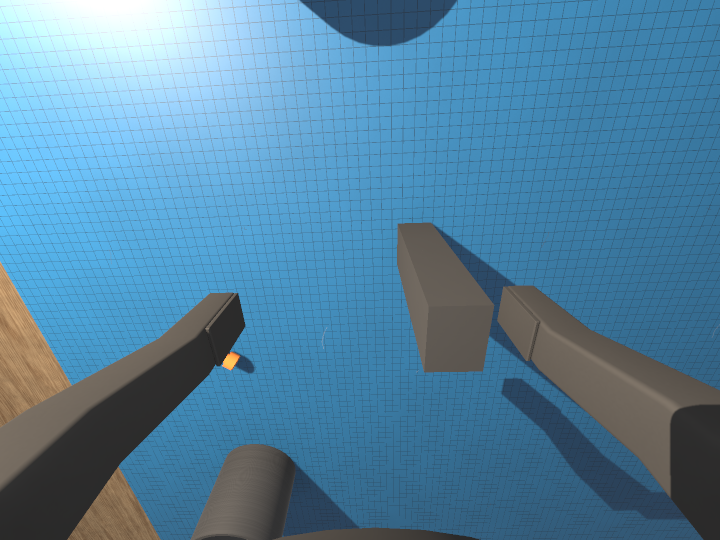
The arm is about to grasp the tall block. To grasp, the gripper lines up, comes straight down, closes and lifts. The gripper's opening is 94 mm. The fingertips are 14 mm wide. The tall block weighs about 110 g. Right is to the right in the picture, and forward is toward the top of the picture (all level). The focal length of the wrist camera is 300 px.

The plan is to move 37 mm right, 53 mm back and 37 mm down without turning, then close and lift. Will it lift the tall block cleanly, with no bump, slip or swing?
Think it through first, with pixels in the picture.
Open fingertips: (348, 357) and (520, 354)
Their height above the table: 103 mm
Way in: clear.
Between the pads: nothing. They close 5 mm to the side of it.
Answer: No
